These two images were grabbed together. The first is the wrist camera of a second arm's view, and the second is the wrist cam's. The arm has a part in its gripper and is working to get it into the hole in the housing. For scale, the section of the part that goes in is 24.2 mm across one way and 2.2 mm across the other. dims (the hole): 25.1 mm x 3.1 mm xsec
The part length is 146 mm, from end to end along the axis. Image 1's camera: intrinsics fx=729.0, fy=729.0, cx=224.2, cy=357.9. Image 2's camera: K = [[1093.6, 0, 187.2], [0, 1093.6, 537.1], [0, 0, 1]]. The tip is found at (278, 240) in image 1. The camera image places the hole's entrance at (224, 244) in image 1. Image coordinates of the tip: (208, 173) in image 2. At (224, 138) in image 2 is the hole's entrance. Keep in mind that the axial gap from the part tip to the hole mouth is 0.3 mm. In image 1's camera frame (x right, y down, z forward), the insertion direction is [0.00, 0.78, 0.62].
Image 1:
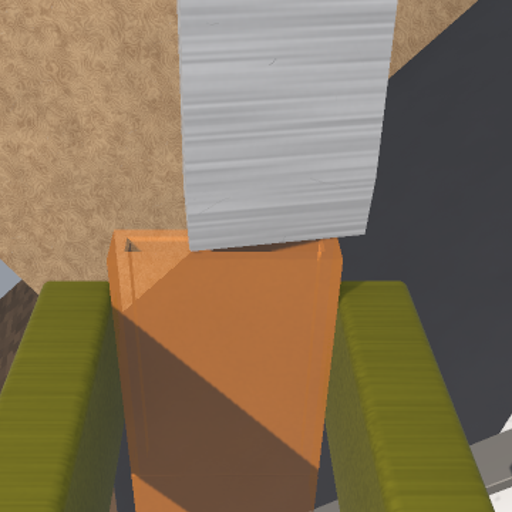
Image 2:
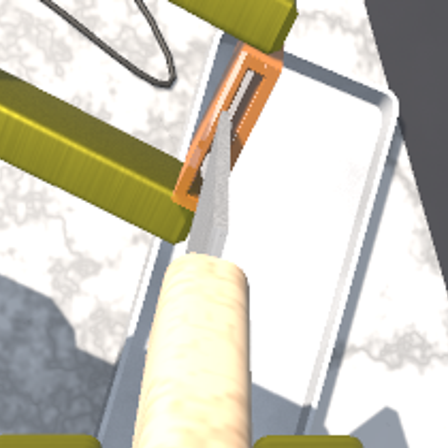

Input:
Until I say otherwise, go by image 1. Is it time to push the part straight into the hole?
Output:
Not yet. Swing the part's back end 3° toward the viewer, pivoting on its tip. Twist it 12° clockwise, as seen from its back end. Shift the part 7.0 mm to the left and 0.6 mm toward the viewer. Then guide it straight in.
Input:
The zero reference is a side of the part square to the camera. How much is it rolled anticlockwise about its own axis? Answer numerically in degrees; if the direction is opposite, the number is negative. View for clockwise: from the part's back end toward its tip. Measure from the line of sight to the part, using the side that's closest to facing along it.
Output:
17
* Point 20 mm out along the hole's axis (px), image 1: (224, 89)
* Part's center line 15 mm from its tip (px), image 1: (283, 126)
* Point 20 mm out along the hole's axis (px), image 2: (216, 167)
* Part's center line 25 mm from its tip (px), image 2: (205, 217)
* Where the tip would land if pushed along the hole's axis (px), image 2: (209, 173)
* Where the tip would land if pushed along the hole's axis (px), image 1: (278, 243)
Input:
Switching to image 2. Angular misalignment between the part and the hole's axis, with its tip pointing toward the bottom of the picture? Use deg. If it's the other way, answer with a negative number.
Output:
-1
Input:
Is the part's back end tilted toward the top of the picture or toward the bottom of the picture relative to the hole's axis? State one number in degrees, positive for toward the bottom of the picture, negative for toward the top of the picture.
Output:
1
